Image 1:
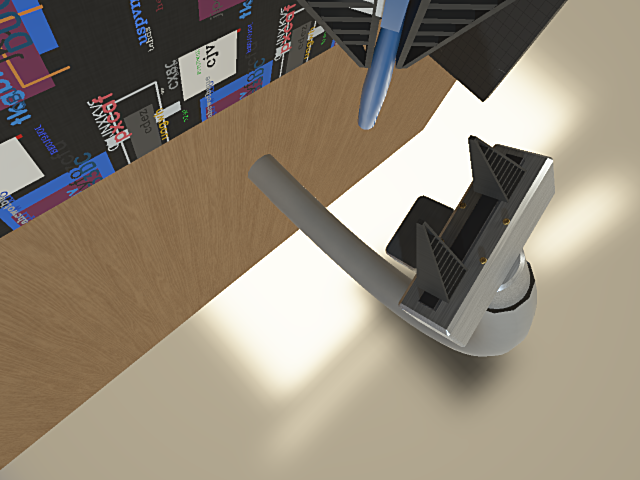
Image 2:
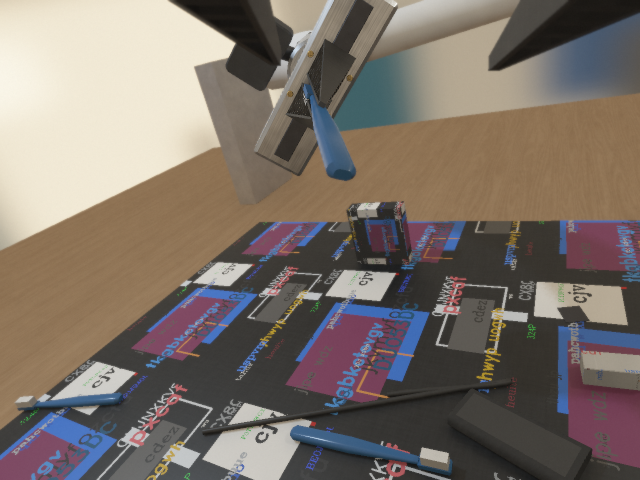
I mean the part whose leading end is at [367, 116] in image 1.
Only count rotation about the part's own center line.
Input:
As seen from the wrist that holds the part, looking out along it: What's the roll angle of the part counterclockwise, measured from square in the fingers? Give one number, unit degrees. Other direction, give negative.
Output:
-15
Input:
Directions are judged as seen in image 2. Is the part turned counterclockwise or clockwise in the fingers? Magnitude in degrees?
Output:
15° counterclockwise
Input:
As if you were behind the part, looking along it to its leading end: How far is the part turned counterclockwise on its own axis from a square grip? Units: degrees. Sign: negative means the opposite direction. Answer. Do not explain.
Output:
-15
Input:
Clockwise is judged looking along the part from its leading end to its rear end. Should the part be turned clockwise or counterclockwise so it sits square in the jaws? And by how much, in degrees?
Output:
15° clockwise
